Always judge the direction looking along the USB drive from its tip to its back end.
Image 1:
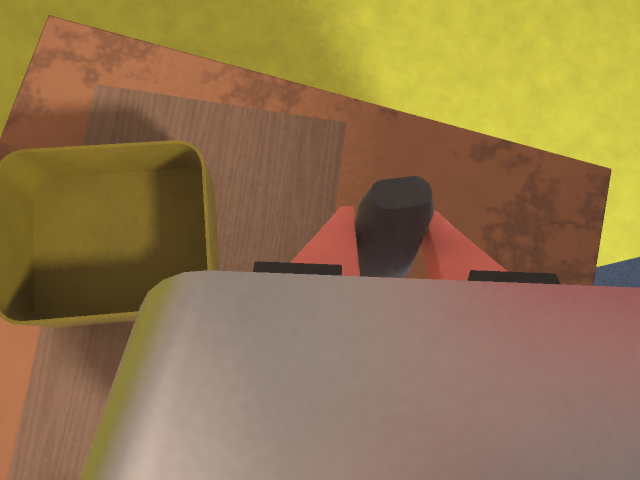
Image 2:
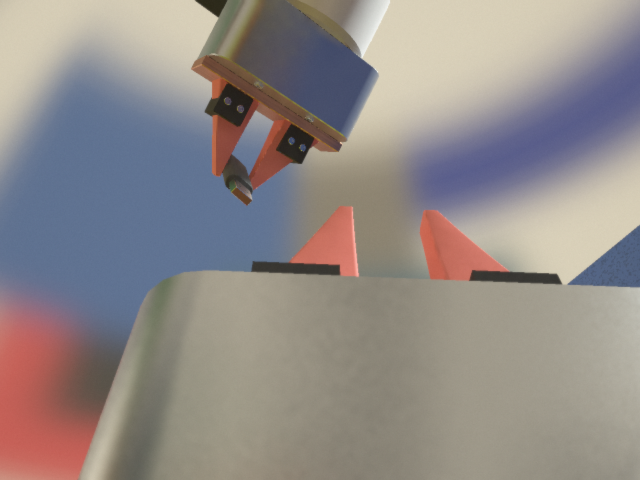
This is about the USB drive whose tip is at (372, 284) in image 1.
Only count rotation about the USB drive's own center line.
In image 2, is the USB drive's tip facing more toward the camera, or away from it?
Toward
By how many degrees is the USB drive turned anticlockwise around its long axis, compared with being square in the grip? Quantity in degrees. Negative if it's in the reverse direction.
-12
